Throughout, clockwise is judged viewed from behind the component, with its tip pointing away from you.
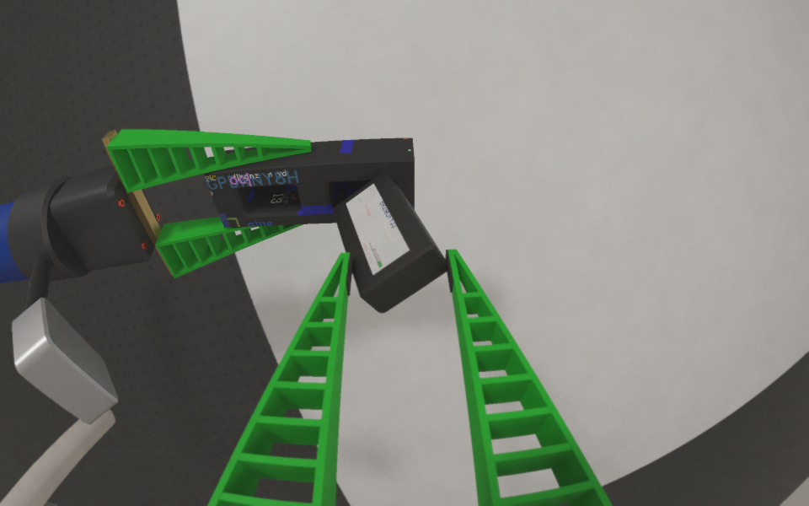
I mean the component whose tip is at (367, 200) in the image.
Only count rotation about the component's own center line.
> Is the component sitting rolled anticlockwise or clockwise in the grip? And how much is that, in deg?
30° anticlockwise
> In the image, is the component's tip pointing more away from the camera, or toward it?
away
